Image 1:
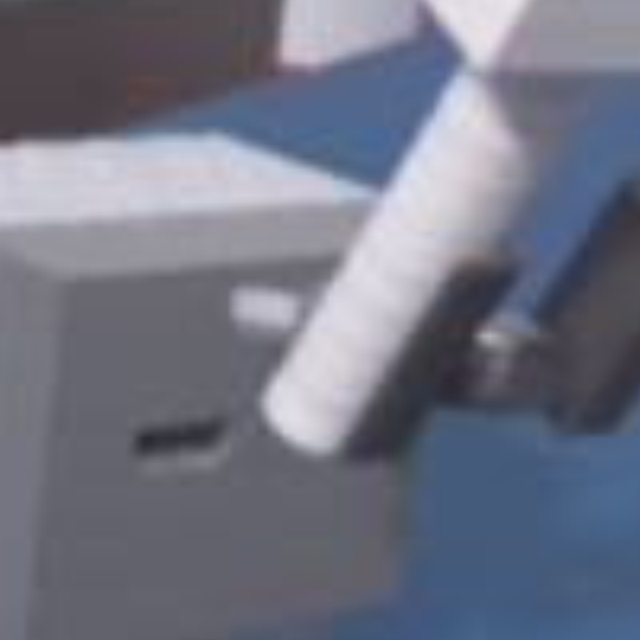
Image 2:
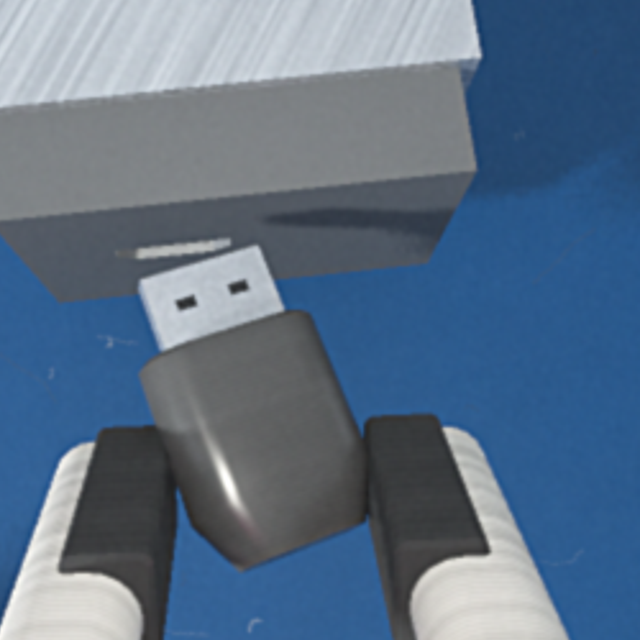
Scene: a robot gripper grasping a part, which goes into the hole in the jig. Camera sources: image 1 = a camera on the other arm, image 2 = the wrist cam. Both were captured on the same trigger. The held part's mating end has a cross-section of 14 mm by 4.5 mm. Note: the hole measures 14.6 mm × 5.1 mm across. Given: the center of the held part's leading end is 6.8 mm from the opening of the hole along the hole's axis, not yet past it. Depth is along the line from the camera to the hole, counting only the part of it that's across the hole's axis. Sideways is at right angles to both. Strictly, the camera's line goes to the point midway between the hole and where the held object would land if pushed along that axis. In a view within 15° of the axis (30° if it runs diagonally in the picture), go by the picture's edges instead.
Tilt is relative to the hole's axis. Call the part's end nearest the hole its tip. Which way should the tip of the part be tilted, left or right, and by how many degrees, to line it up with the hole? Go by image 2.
Right, 15 degrees
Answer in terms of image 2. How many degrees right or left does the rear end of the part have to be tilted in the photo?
15° left.
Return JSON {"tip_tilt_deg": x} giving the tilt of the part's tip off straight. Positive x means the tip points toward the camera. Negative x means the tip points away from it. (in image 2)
{"tip_tilt_deg": -5}
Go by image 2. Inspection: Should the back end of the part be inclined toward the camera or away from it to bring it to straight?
The back end should be inclined 5° away from the camera.
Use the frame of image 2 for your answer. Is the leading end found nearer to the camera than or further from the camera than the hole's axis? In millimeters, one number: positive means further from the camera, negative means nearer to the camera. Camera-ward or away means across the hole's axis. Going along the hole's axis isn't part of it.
-17
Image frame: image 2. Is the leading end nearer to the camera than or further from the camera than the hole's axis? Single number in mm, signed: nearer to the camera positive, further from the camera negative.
+17
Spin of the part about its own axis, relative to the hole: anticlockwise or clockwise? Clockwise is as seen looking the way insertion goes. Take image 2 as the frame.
Clockwise
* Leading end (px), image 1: (267, 314)
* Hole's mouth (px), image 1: (184, 446)
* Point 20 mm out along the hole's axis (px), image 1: (306, 508)
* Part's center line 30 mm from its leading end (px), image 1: (518, 370)
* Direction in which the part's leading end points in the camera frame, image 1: [-0.80, -0.14, 0.59]
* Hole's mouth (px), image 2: (174, 249)
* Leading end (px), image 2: (196, 267)
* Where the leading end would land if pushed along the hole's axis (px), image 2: (191, 210)
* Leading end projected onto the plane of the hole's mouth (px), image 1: (226, 297)
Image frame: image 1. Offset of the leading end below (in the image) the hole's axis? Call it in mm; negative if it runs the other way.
-16
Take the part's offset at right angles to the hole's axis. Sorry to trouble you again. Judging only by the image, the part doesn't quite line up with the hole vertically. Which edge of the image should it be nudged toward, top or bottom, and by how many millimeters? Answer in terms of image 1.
Bottom, 16 mm
